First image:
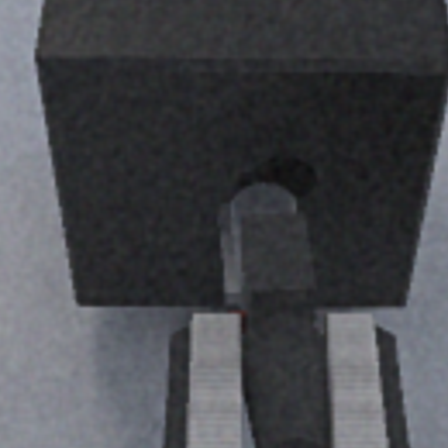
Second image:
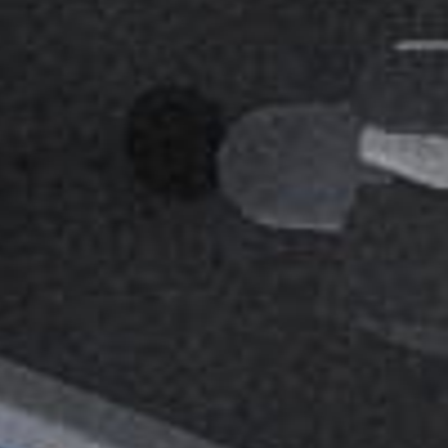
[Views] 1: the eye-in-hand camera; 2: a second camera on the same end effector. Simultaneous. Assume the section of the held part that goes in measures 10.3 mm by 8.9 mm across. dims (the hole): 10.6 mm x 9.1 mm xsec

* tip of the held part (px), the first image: (262, 207)
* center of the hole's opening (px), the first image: (283, 179)
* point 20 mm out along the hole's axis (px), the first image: (286, 296)
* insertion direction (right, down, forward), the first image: [0.00, -0.79, 0.61]
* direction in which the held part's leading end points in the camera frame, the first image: [-0.07, -0.72, 0.69]
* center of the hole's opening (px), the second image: (180, 143)
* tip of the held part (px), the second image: (276, 166)
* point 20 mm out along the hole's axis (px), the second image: (416, 118)
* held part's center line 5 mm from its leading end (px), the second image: (328, 167)
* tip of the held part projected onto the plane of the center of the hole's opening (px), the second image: (211, 171)
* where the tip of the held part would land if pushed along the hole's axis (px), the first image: (262, 173)
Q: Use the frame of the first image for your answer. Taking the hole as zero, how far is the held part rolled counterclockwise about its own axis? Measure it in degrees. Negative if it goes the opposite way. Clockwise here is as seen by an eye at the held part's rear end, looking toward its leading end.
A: 1
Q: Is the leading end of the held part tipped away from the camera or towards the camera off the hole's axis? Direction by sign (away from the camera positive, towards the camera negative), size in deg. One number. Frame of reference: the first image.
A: 6
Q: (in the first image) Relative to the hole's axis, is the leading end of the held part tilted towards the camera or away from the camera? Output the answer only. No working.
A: away
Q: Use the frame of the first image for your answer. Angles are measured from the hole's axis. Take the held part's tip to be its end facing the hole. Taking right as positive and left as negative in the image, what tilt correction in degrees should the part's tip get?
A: 4°
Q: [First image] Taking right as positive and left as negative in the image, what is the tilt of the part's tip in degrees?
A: -4°
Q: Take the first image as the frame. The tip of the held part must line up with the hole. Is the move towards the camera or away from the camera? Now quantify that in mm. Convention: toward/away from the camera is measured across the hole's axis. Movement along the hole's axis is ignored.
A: away, 1.3 mm
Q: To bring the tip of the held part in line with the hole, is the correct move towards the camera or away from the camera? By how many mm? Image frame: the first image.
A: away, 1.3 mm
